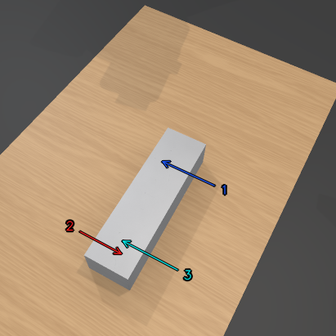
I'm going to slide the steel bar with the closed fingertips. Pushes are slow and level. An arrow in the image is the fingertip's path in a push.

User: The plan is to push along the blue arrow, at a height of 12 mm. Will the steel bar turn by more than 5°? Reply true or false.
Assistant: true
